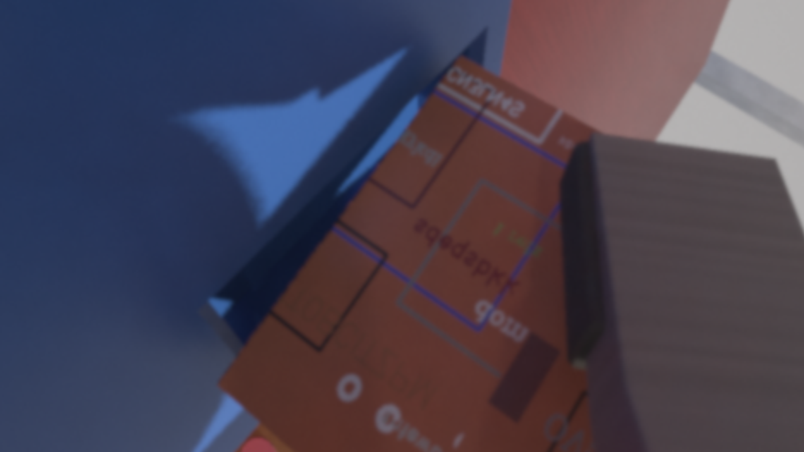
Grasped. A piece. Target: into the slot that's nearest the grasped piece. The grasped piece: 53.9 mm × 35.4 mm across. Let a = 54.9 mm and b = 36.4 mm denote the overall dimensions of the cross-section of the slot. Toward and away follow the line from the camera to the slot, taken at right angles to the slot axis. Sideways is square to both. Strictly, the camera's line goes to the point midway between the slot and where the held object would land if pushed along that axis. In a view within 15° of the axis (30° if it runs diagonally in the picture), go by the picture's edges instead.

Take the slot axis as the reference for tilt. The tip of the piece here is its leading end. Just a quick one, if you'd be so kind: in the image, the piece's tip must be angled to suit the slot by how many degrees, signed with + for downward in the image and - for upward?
-2°

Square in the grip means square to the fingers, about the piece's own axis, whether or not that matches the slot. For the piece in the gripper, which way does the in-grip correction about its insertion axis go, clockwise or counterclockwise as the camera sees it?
clockwise

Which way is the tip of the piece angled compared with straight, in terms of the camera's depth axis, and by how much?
Away from the camera, 6°

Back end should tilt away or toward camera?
away

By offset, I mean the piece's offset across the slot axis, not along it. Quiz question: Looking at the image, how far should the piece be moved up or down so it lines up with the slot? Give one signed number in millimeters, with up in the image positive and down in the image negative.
+2.5 mm

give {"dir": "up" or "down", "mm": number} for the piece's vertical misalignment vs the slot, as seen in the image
{"dir": "down", "mm": 2.5}

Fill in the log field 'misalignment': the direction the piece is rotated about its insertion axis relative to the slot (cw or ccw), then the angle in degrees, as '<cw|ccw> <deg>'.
ccw 16

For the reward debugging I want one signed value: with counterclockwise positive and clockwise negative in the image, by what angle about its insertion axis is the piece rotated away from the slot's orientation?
16°

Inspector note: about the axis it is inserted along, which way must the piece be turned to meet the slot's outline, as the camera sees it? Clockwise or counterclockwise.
clockwise

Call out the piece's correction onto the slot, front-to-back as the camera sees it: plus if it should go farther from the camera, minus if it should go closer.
+2.2 mm
